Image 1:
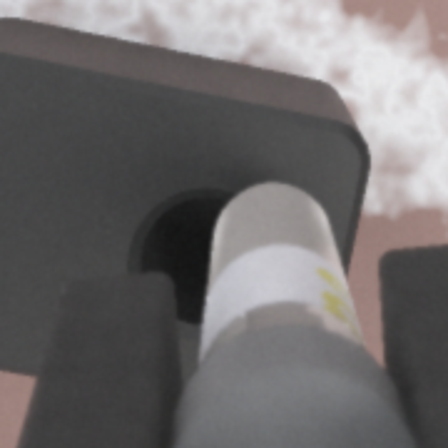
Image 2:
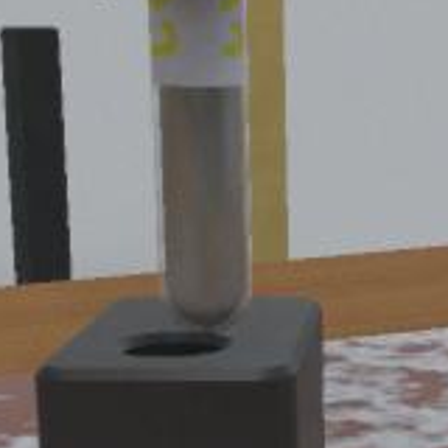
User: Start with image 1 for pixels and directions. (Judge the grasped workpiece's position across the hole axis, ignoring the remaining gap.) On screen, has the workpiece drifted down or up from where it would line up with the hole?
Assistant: Up
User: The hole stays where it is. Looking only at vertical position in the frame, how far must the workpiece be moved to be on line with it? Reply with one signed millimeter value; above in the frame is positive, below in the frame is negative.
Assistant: -5 mm
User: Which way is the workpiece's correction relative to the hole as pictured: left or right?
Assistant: Left
